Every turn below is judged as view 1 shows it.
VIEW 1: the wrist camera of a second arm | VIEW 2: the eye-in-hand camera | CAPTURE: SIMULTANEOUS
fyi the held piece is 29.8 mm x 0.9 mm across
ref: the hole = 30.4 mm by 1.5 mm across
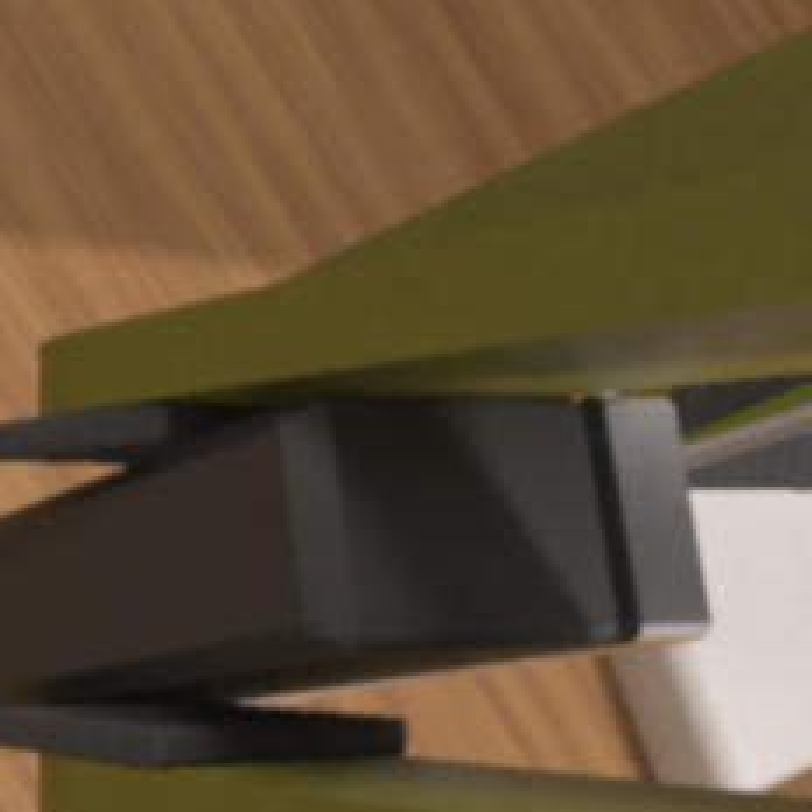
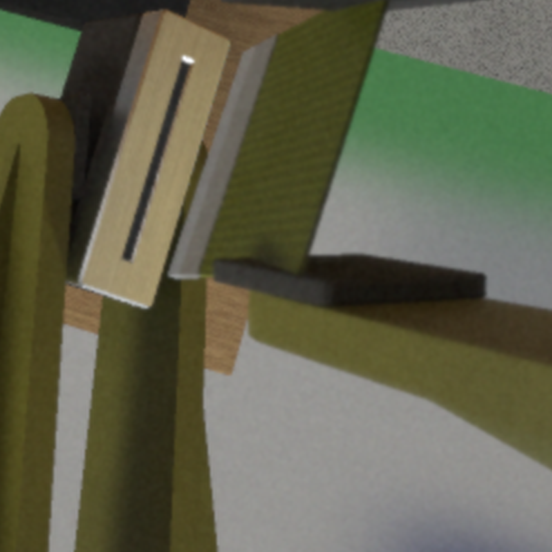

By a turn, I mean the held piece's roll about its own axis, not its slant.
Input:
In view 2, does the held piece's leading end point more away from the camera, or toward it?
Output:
Away
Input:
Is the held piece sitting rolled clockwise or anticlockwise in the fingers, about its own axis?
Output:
Anticlockwise
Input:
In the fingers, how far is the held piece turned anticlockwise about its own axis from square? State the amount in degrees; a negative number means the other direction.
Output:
21
